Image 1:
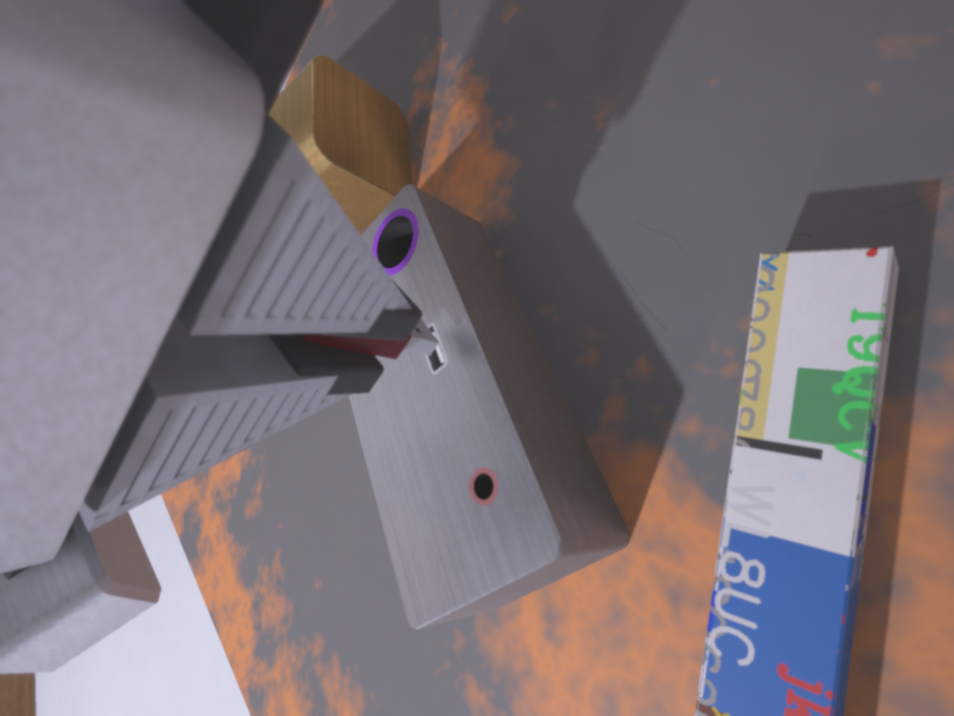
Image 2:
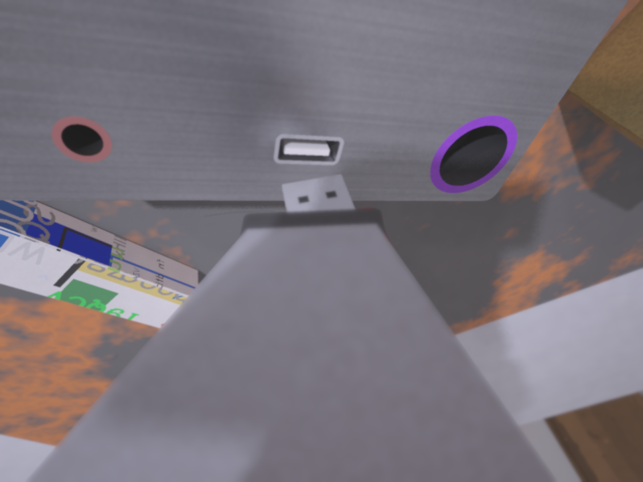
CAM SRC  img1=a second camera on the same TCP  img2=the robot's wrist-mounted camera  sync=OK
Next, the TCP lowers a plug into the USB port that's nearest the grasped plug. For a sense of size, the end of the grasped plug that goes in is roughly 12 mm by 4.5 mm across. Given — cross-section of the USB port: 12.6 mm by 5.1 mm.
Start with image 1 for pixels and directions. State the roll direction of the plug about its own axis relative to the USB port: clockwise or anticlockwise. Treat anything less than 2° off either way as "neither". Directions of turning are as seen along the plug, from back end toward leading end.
anticlockwise
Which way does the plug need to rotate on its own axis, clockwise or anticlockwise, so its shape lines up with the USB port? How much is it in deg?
clockwise, 15°
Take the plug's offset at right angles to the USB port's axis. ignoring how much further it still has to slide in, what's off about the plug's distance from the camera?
it's too close
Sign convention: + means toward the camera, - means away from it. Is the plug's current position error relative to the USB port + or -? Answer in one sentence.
The error is +.
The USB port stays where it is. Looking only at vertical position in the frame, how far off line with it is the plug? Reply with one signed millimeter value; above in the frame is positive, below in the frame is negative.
+2.9 mm
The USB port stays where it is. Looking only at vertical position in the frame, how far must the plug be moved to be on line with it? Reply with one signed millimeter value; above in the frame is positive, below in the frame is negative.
-2.9 mm
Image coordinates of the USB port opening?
x=433, y=348
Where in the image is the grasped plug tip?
x=424, y=334
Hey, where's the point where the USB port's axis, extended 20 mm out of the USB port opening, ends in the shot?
x=375, y=332
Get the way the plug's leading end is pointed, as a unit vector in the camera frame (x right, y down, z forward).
[0.64, 0.14, 0.75]
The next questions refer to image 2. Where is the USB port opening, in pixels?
x=309, y=150
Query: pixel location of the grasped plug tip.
x=312, y=187
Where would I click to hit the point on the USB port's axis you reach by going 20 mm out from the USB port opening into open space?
x=334, y=215
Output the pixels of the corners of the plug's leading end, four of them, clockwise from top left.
x=281, y=183, x=341, y=173, x=341, y=190, x=284, y=201
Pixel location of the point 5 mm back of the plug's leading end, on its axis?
x=317, y=203
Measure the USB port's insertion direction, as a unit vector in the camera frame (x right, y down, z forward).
[-0.23, -0.73, 0.65]
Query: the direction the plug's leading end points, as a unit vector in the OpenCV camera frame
[-0.20, -0.73, 0.66]
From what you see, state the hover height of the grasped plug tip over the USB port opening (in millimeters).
7.0 mm
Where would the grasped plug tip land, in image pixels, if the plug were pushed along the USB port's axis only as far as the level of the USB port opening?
x=305, y=166
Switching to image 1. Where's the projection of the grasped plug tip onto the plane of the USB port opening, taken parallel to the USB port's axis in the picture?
x=443, y=340
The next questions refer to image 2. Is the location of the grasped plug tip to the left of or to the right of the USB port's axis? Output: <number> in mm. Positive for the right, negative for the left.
-1.9
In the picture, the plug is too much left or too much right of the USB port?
Too much left
